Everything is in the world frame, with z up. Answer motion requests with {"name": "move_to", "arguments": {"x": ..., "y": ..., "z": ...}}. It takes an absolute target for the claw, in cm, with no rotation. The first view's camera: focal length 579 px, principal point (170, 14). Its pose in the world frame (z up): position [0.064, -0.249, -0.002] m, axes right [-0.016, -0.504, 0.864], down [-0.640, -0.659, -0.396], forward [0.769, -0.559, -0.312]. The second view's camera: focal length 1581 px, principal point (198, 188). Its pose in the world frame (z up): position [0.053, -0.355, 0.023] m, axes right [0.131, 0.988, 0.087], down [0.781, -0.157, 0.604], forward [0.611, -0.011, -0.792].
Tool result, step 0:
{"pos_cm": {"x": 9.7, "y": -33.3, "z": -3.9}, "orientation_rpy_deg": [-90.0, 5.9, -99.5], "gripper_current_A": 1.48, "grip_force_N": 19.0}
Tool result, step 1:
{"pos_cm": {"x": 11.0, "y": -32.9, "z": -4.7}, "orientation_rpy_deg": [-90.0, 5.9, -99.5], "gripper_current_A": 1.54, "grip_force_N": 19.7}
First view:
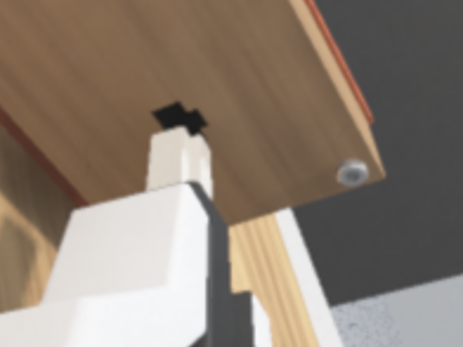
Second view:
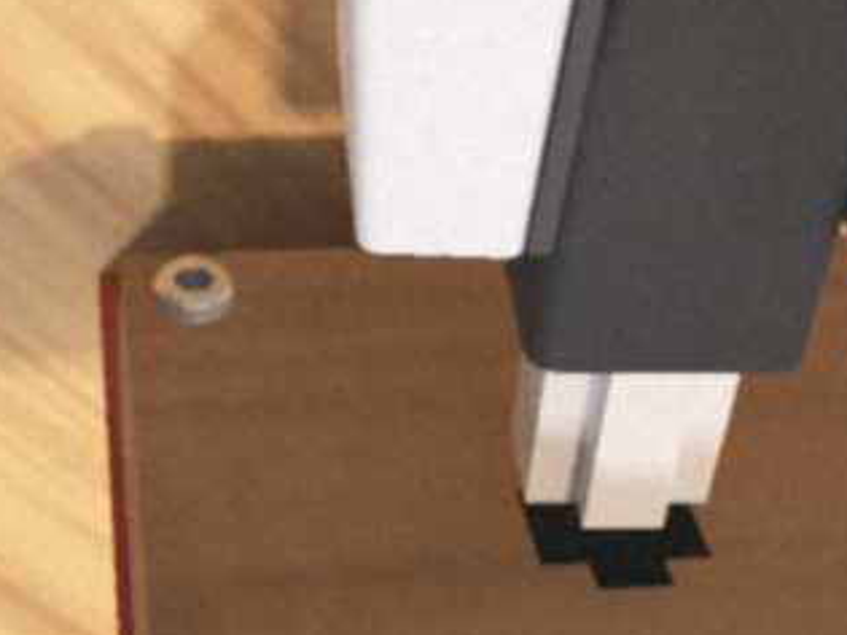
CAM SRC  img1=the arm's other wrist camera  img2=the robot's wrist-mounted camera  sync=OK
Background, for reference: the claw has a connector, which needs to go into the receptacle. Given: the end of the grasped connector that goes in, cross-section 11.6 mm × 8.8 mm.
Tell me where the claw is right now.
{"x": 11.0, "y": -32.9, "z": -4.7}
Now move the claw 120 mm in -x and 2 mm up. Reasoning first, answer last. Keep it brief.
Now at {"x": 11.0, "y": -32.9, "z": -4.7}
Move by {"x": -12.0, "y": 0.0, "z": 0.2}
x: 11.0 - 12.0 = -1.0
y: -32.9 + 0.0 = -32.9
z: -4.7 + 0.2 = -4.5
Answer: {"name": "move_to", "arguments": {"x": -1.0, "y": -32.9, "z": -4.5}}
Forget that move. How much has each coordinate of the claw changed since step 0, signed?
{"x": 1.3, "y": 0.4, "z": -0.8}
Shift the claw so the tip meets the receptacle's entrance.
{"name": "move_to", "arguments": {"x": 11.5, "y": -32.9, "z": -4.7}}
